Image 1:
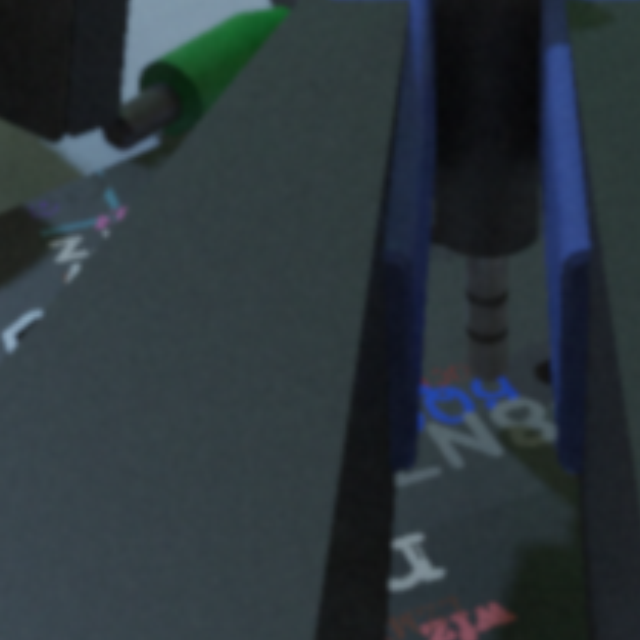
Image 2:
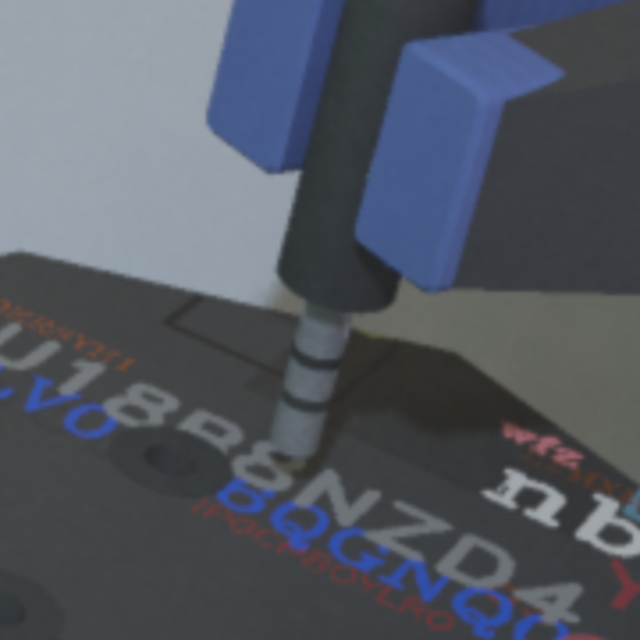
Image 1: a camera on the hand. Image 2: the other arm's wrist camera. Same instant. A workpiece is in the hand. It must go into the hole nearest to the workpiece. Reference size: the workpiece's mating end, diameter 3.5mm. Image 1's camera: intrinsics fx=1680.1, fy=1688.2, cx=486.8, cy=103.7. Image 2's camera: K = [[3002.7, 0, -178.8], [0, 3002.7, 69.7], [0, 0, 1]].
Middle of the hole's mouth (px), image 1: (556, 372)
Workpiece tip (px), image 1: (487, 373)
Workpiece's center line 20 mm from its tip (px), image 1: (487, 164)
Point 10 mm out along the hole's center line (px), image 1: (558, 275)
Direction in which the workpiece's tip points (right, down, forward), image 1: [0.00, 0.89, 0.45]
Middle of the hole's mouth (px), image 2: (171, 460)
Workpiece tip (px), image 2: (291, 449)
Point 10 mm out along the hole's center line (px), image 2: (199, 344)
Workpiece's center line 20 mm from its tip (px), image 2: (355, 207)
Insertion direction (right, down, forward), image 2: [-0.15, 0.89, 0.43]
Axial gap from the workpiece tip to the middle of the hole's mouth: 3.8 mm
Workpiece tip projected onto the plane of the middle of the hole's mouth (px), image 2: (279, 493)
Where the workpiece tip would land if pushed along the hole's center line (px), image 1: (487, 410)

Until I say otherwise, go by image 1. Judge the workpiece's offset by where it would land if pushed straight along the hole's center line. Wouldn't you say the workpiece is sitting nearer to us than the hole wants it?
Yes

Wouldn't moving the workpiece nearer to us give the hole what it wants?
No
